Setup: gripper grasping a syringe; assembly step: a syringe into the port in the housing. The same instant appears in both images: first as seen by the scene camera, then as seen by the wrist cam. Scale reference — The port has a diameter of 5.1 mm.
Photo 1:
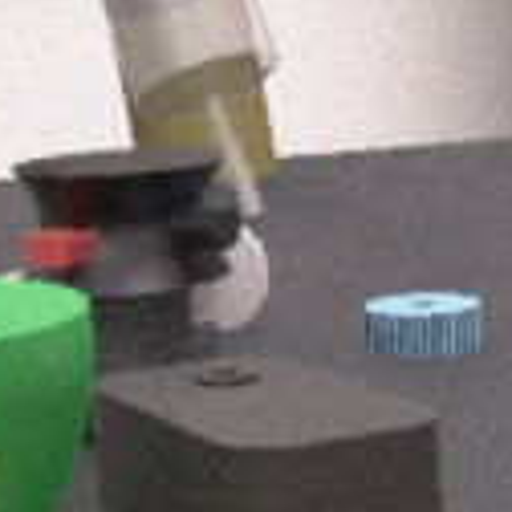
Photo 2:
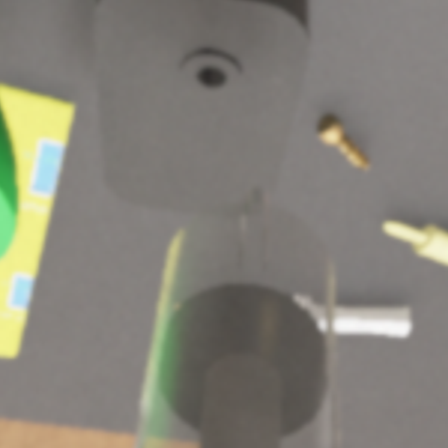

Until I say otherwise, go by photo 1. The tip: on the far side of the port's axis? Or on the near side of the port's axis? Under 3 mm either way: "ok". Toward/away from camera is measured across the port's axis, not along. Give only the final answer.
far side

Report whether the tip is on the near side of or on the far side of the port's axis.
far side

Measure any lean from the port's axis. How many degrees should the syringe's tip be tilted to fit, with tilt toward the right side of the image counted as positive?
-16°

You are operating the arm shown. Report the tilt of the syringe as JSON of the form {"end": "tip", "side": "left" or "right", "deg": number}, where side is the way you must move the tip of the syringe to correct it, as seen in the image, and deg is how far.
{"end": "tip", "side": "left", "deg": 16}

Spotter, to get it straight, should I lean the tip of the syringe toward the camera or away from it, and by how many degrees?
Away from the camera, 23°

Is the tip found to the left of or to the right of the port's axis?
right
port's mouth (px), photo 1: [226, 372]
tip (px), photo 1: [255, 217]
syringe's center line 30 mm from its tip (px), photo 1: [192, 41]
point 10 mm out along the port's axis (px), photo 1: [222, 307]
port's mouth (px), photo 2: [211, 77]
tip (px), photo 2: [257, 196]
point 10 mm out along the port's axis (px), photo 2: [210, 129]
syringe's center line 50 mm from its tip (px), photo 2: [242, 408]
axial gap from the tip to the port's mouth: 23 mm
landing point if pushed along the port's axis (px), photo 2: [258, 74]
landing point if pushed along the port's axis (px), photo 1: [262, 363]
